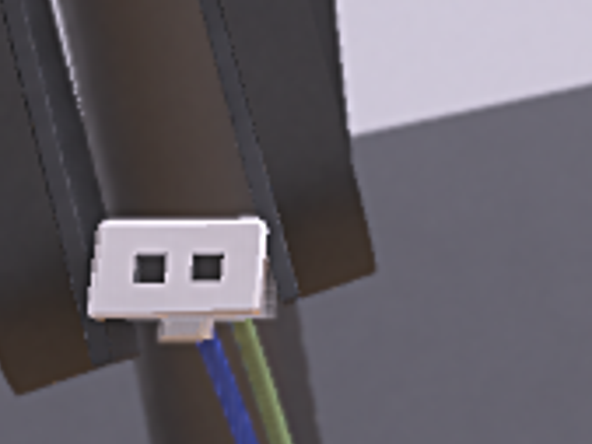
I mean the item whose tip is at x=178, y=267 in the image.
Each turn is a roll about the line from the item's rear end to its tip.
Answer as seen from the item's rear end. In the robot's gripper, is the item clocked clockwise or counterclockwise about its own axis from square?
counterclockwise
